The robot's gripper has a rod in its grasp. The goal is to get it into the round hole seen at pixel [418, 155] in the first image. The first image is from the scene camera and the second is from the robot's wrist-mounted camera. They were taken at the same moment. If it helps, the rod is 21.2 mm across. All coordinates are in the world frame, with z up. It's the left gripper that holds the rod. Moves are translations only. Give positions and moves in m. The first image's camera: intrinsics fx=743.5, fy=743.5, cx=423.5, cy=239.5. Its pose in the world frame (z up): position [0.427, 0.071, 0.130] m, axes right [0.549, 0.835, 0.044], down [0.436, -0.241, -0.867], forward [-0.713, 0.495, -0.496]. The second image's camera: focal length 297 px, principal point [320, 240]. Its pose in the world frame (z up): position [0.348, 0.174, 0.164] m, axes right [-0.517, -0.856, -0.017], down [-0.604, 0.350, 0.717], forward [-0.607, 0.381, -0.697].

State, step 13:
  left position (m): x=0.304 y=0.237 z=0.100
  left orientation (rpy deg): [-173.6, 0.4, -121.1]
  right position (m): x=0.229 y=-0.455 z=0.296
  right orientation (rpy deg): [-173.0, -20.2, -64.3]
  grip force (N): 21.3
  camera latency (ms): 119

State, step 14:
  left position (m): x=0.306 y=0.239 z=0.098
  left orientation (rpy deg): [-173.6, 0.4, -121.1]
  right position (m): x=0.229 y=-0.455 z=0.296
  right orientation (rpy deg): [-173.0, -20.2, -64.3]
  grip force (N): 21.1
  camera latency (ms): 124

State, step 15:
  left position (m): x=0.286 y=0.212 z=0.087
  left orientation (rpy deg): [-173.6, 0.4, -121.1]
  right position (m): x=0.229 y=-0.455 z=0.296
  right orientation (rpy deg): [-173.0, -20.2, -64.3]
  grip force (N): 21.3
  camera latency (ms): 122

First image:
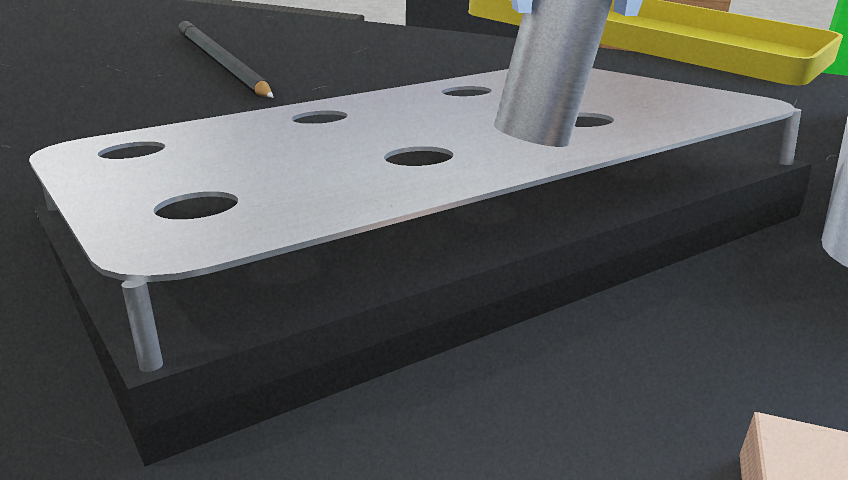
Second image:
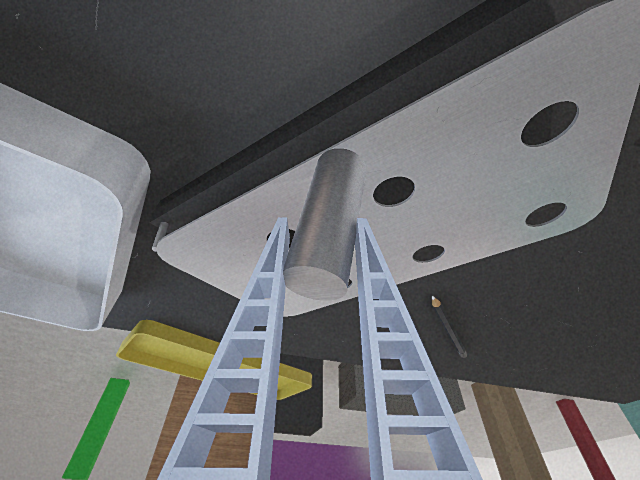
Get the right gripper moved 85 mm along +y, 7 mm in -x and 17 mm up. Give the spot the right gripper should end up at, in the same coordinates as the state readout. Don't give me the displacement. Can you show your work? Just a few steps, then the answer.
Now at x=0.229 y=-0.455 z=0.296
Move by x=-0.007 y=0.085 z=0.017
x: 0.229 - 0.007 = 0.222
y: -0.455 + 0.085 = -0.370
z: 0.296 + 0.017 = 0.313
So: x=0.222 y=-0.370 z=0.313

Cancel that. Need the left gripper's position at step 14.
x=0.306 y=0.239 z=0.098
